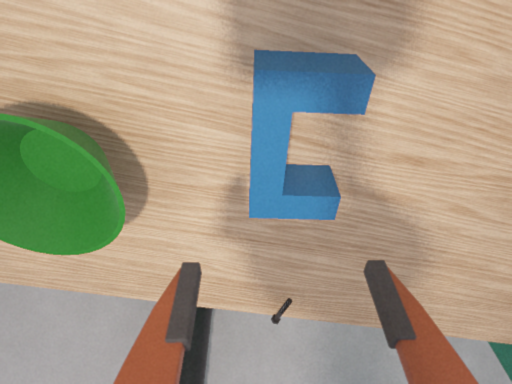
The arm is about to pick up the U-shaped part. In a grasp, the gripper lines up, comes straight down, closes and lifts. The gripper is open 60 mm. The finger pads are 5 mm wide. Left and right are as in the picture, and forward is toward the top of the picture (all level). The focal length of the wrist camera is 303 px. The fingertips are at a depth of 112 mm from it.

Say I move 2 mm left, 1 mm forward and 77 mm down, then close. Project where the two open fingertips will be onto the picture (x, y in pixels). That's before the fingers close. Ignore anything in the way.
(216, 153) and (322, 152)

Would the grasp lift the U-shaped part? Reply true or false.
true
